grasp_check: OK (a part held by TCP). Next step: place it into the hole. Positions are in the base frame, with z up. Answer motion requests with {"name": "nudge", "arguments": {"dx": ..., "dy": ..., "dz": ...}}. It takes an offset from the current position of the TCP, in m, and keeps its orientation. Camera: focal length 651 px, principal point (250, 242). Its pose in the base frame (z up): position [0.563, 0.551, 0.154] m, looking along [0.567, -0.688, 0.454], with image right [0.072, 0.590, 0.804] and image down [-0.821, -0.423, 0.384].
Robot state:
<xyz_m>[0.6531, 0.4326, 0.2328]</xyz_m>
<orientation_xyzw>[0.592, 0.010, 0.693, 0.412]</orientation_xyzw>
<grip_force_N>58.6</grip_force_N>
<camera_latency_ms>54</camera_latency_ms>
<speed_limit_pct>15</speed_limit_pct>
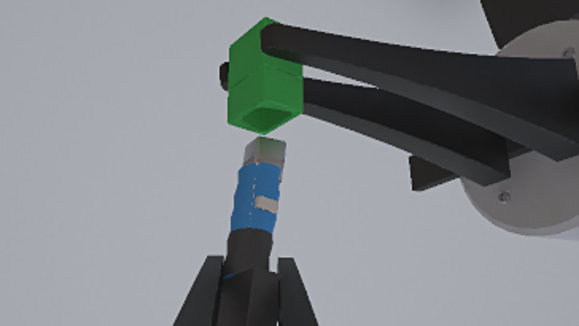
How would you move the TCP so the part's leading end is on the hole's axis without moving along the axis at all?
{"name": "nudge", "arguments": {"dx": -0.0018, "dy": 0.0041, "dz": -0.0030}}
